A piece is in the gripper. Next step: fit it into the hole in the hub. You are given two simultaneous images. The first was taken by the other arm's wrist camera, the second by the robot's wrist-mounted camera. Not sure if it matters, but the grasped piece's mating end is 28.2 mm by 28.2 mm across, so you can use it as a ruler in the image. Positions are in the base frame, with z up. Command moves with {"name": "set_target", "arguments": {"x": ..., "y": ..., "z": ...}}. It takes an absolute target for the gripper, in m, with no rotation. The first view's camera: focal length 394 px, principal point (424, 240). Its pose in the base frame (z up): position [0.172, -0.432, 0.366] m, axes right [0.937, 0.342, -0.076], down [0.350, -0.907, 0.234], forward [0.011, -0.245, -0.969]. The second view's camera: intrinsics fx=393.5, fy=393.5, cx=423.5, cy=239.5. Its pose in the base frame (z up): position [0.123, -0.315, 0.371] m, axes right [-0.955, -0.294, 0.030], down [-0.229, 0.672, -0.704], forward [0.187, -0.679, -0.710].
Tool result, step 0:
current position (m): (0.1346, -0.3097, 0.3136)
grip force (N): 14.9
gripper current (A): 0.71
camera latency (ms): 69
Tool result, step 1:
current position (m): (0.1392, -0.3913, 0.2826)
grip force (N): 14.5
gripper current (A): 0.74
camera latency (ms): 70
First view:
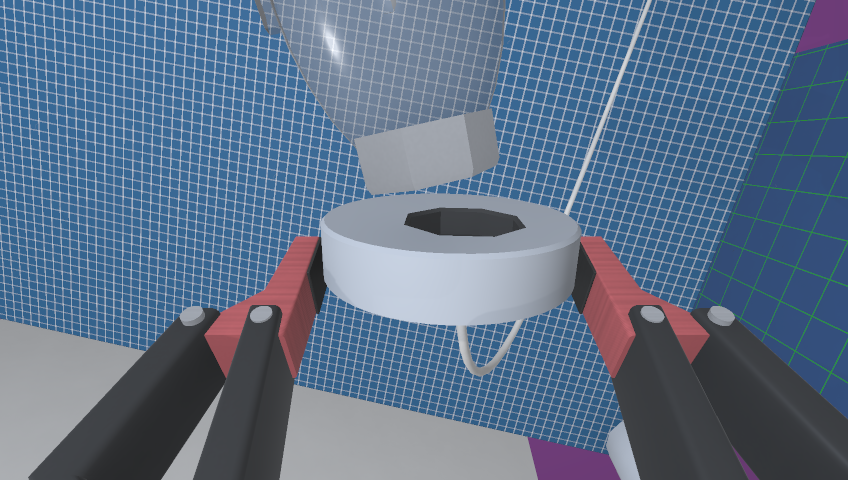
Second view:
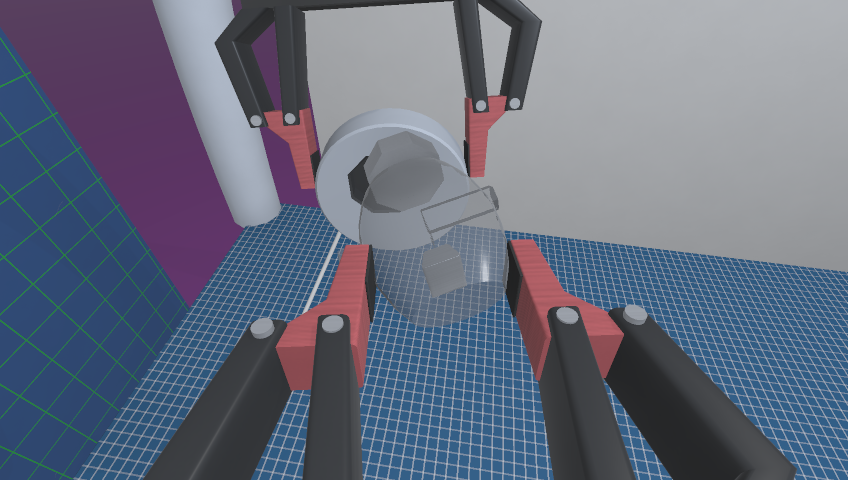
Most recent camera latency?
70 ms

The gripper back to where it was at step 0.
{"name": "set_target", "arguments": {"x": 0.1346, "y": -0.3097, "z": 0.3136}}

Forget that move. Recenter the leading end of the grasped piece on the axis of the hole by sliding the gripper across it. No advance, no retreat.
{"name": "set_target", "arguments": {"x": 0.1466, "y": -0.3876, "z": 0.2624}}
